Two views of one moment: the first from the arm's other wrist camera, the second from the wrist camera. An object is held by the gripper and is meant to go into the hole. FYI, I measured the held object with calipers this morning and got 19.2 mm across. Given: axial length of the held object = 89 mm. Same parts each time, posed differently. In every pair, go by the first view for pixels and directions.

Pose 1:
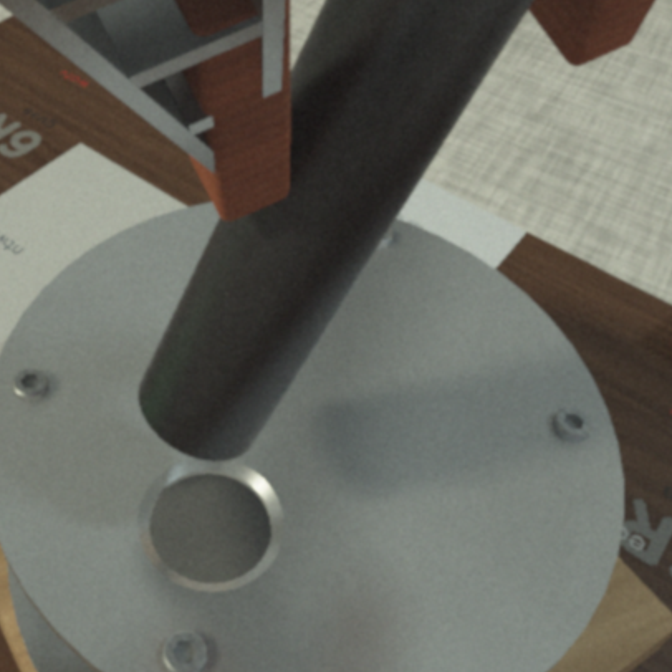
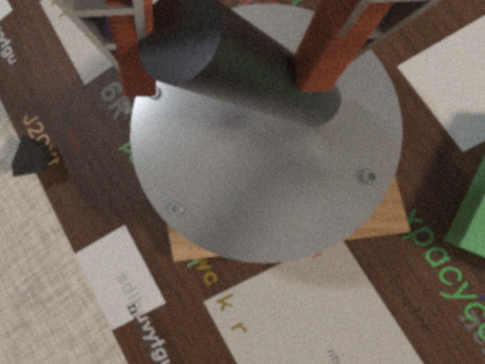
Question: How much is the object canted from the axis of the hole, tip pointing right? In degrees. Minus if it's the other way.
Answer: -18
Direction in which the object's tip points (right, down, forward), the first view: [-0.35, 0.74, 0.58]

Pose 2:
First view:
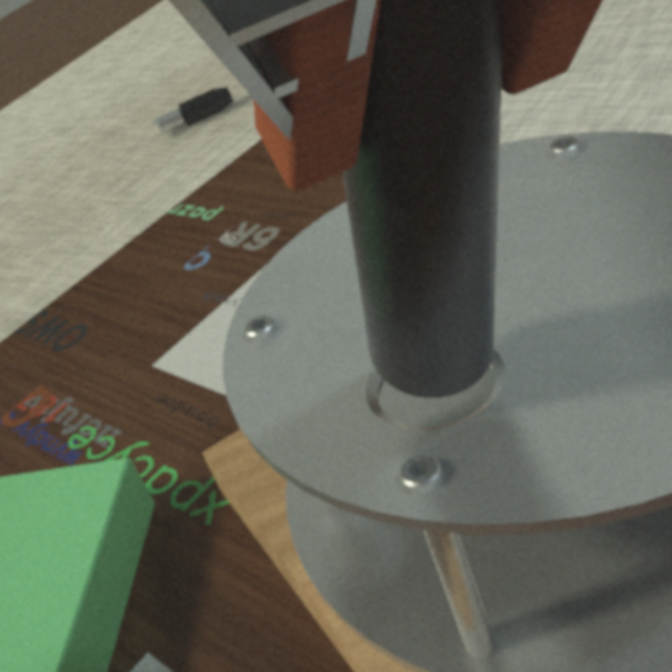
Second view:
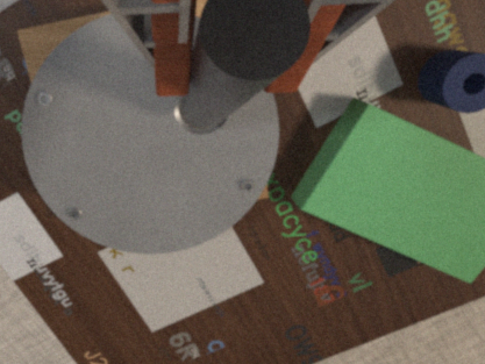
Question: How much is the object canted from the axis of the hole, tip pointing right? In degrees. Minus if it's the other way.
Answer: -7
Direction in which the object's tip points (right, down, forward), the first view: [0.21, 0.64, 0.74]

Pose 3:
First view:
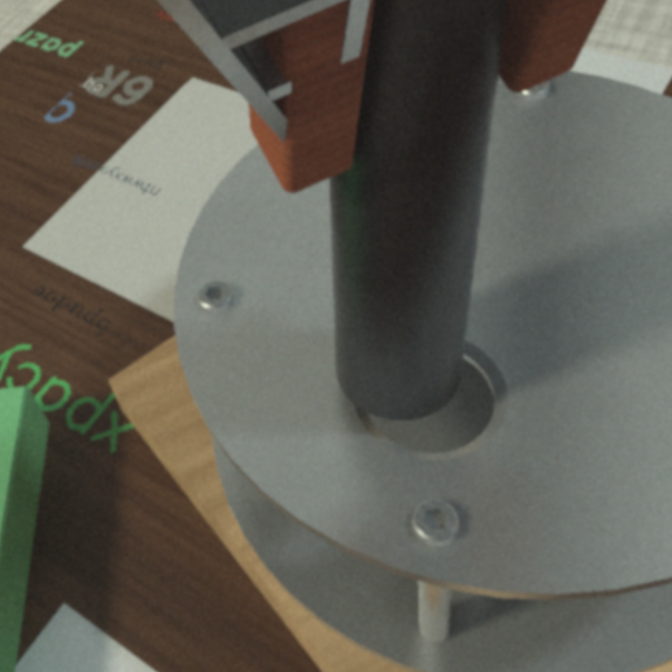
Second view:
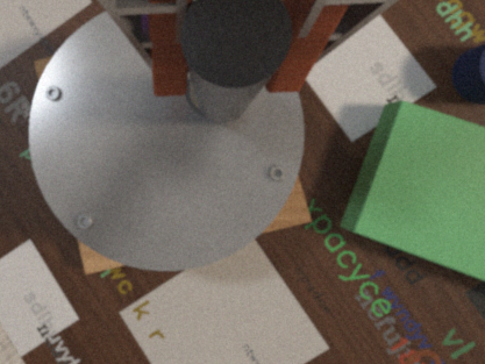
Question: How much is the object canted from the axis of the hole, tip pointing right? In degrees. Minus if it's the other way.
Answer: -3
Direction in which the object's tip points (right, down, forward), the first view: [0.12, 0.70, 0.70]
